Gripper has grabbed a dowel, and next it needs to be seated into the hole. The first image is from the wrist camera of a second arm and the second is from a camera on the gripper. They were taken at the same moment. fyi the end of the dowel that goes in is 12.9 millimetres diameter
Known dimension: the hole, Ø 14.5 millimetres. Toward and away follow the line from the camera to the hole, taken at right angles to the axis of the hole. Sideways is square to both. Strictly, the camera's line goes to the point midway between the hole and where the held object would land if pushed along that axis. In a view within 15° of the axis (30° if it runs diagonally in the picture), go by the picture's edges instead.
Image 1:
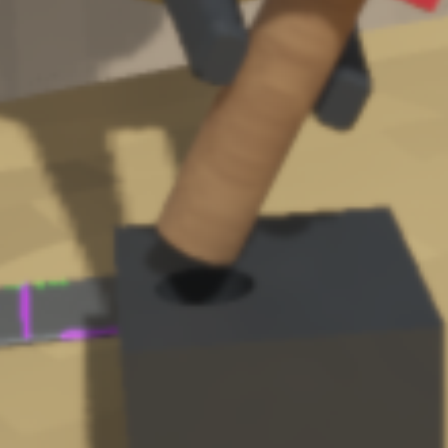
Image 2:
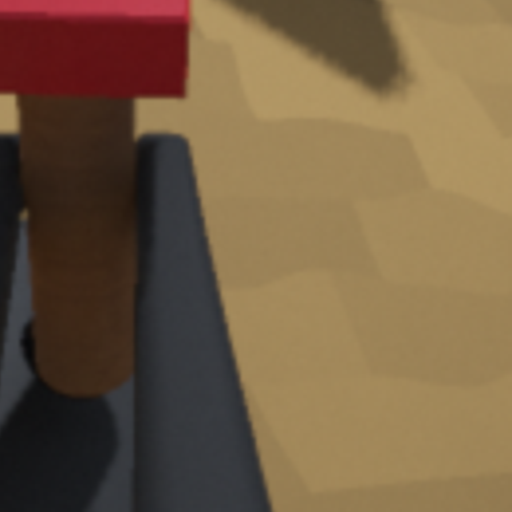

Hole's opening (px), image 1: (204, 286)
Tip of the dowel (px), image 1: (197, 237)
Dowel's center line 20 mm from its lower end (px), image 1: (254, 119)
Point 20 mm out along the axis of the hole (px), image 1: (197, 153)
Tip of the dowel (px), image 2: (86, 359)
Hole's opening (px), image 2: (70, 353)
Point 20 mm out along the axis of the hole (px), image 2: (134, 264)
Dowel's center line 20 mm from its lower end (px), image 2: (81, 238)
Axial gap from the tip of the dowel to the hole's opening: 5.6 mm
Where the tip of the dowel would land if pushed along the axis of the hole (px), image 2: (69, 382)
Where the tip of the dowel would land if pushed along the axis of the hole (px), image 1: (199, 273)
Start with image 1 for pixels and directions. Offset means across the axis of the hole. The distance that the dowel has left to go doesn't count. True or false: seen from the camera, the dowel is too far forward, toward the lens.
False
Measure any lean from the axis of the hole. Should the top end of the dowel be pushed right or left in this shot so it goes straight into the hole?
Left.
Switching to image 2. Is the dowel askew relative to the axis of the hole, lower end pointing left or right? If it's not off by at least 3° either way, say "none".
Right
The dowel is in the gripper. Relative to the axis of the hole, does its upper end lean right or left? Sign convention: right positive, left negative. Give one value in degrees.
-26.7
